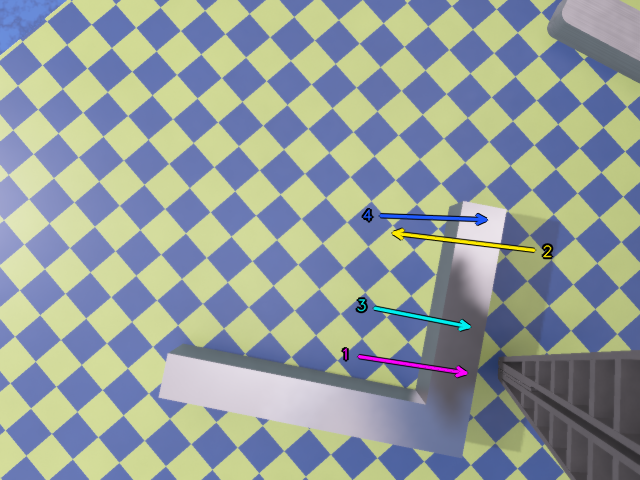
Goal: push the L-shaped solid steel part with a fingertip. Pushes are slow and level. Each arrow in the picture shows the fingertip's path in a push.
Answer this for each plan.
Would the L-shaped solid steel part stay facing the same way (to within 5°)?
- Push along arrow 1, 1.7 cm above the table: Yes.
